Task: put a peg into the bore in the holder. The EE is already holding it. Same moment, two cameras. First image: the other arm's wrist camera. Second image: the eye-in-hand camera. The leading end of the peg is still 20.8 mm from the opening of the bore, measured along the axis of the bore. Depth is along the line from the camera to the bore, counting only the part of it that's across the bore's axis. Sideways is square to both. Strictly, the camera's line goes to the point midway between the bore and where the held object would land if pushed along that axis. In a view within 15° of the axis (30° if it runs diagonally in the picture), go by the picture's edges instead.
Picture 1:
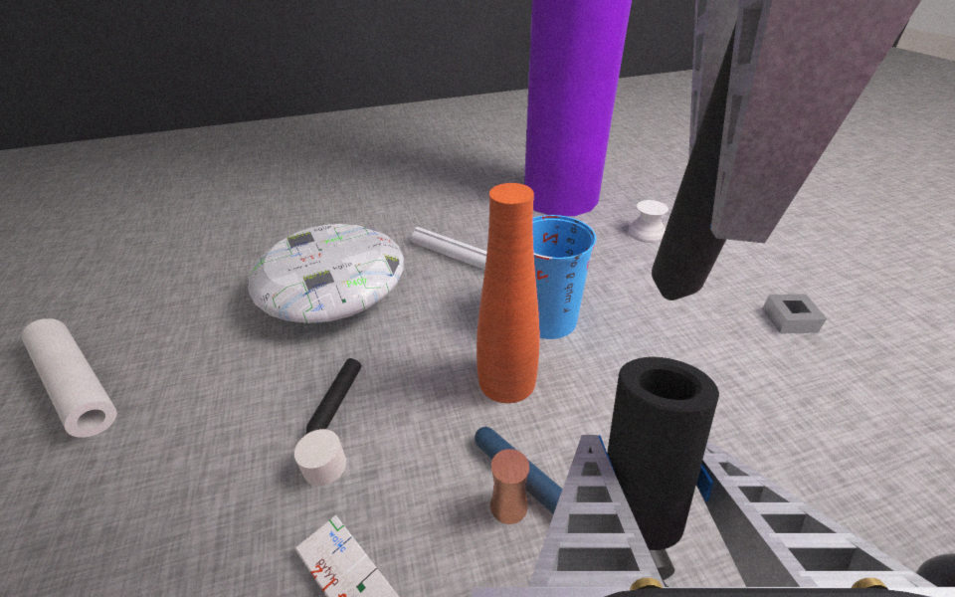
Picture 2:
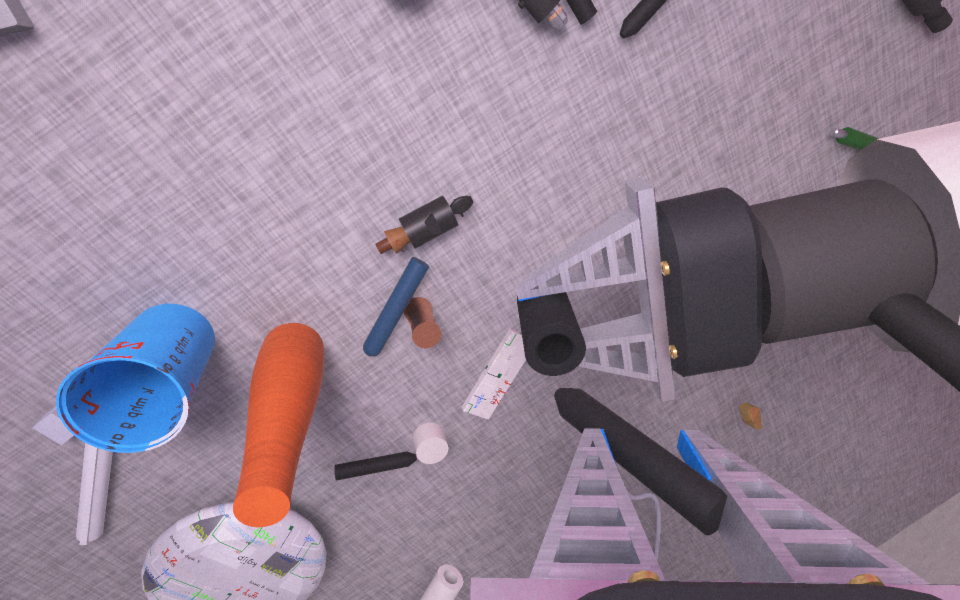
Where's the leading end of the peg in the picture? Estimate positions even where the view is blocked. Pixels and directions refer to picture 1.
[670, 292]
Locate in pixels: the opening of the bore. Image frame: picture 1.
[667, 380]
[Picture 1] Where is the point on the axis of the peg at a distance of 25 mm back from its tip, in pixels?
[706, 206]
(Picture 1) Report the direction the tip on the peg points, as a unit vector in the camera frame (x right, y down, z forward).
[0.09, 0.57, 0.82]
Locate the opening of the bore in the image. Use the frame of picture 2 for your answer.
[555, 351]
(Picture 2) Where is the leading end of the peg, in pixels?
[559, 393]
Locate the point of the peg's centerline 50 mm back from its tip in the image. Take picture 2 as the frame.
[701, 502]
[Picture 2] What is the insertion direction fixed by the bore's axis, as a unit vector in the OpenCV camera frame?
[0.01, -0.43, 0.90]
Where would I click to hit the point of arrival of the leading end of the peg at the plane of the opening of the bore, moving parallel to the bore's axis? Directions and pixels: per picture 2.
[550, 357]
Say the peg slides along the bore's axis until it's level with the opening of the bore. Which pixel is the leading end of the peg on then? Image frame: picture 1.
[655, 375]
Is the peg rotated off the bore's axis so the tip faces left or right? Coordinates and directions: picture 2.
Left
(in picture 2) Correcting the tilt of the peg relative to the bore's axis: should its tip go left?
No
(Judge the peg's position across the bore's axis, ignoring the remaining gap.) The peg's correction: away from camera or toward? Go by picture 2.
Toward the camera.
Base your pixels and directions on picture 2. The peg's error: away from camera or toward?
Away from the camera.
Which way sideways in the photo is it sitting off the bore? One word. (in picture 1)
left
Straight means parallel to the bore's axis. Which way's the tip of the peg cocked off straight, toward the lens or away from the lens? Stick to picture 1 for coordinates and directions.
Away
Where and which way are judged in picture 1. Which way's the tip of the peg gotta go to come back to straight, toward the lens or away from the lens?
Toward
